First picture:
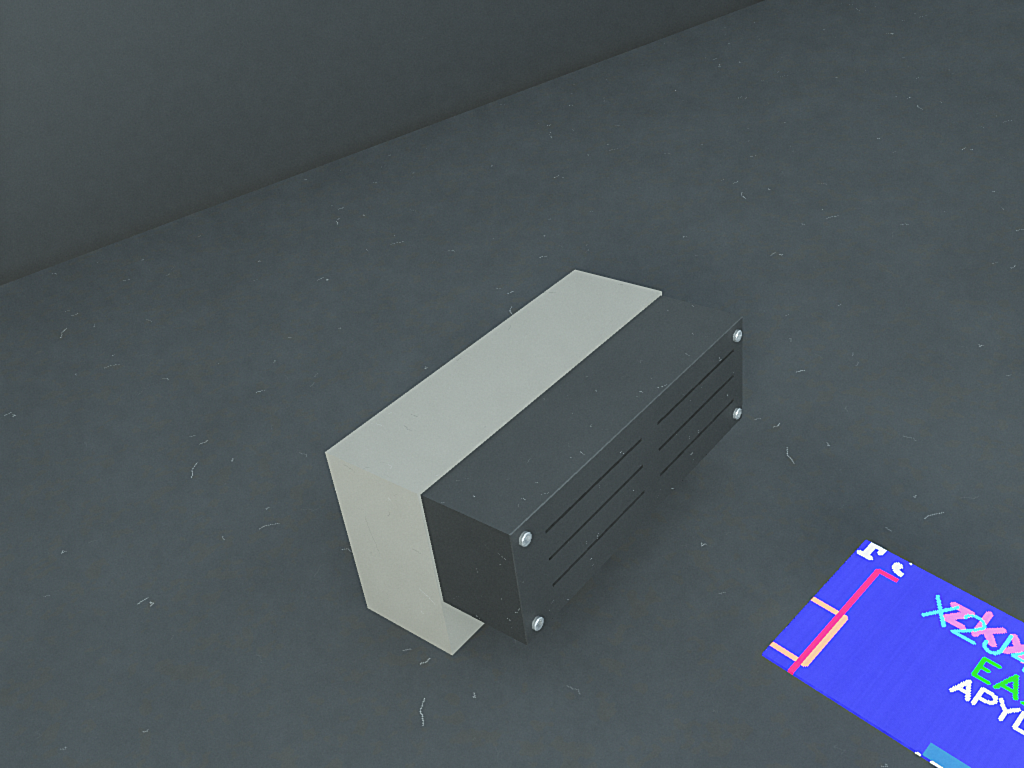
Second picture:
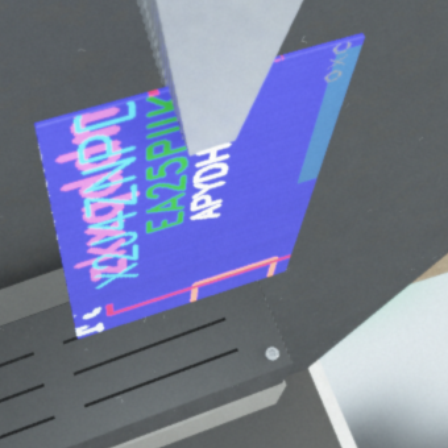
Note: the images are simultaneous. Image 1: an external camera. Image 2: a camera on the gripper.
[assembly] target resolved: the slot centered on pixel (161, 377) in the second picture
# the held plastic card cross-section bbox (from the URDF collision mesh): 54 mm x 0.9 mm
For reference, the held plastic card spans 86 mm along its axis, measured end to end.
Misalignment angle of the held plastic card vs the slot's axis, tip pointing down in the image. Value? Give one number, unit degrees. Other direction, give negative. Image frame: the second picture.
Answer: 8
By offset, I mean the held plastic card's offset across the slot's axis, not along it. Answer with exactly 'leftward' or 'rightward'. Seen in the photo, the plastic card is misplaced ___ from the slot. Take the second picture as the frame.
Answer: rightward
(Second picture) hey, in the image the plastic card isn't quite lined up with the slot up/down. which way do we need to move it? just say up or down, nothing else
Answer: down
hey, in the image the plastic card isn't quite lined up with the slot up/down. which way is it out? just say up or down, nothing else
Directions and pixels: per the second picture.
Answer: up
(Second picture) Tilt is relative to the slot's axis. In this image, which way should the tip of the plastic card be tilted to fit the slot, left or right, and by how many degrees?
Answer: Right, 3 degrees
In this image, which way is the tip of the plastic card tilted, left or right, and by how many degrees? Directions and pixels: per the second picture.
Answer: Left, 3 degrees
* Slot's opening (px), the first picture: (595, 483)
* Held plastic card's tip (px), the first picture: (816, 594)
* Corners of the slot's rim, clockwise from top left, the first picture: (547, 528), (639, 439), (639, 442), (547, 531)
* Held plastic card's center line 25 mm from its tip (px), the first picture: (901, 643)
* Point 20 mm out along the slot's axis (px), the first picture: (648, 504)
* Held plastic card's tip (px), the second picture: (183, 302)
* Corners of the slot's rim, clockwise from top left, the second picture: (86, 403), (234, 348), (235, 352), (88, 406)
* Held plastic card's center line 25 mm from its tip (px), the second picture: (188, 256)
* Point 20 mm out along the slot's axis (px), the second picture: (159, 365)
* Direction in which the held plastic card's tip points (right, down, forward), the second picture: [-0.05, 0.43, 0.90]
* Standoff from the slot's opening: 79.4 mm
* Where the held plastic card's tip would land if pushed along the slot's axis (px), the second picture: (185, 368)
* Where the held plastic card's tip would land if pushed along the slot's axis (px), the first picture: (580, 498)
